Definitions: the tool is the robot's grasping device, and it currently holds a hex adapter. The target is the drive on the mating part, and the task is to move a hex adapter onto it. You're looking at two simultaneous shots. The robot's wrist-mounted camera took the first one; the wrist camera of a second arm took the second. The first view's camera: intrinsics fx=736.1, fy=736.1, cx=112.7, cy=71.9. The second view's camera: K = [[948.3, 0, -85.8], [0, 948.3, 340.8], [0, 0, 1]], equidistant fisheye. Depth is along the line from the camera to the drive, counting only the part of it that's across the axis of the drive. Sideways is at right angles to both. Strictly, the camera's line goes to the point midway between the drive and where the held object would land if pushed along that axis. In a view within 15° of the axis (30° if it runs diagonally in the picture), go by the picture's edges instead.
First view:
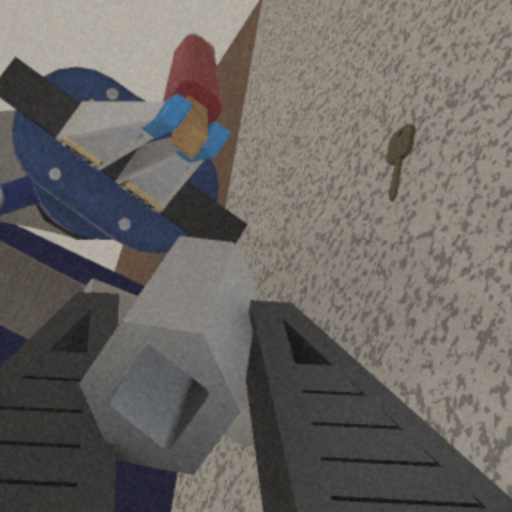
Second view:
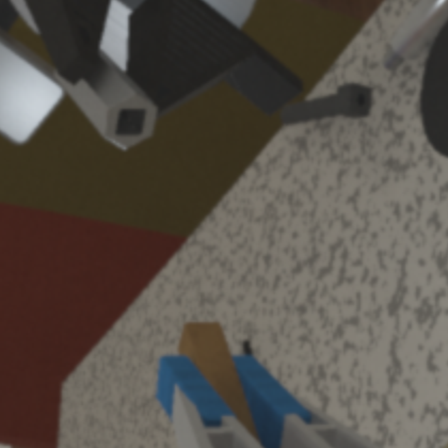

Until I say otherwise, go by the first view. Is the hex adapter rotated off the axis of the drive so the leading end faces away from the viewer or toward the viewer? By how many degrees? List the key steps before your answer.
Leading end at (203, 285)
30 mm back along its center line: (165, 379)
If it were straight, that would be at (205, 435)
The difference has a component of 48.2 px toward the viewer
At about 9.84 px/mm, that's 48.2 / 9.84 = 4.9 mm
Its back end leans asin(4.9 / 30) = 9° that way, so its leading end points away from the viewer
Final answer: 9° away

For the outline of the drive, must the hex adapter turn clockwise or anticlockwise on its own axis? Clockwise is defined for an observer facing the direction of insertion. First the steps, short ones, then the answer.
Across its leading end, its midline runs from (165, 256) to (243, 314)
Matched to the drive, that would run from (166, 254) to (241, 316)
So it's rolled about 3° anticlockwise
Final answer: clockwise

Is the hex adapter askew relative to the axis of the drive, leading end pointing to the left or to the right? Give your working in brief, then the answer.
Leading end at (203, 285)
30 mm back along its center line: (165, 379)
If it were straight, that would be at (205, 435)
The difference has a component of 41.5 px to the left
At about 10.96 px/mm, that's 41.5 / 10.96 = 3.8 mm
Its back end leans asin(3.8 / 30) = 7° that way, so its leading end points to the right
Final answer: right
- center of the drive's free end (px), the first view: (189, 141)
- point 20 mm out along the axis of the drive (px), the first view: (187, 168)
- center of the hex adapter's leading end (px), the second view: (130, 122)
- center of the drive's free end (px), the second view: (197, 332)
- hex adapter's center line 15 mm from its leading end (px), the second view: (106, 93)
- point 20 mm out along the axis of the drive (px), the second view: (172, 257)
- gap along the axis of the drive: 71.1 mm
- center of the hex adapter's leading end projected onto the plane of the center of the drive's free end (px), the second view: (208, 341)
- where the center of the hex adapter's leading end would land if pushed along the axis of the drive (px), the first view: (202, 141)

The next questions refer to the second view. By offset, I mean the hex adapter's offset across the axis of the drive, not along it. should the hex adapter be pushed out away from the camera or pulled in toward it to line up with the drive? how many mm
pulled in toward the camera, 2.7 mm

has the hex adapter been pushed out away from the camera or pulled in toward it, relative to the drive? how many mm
pushed out away from the camera, 2.7 mm
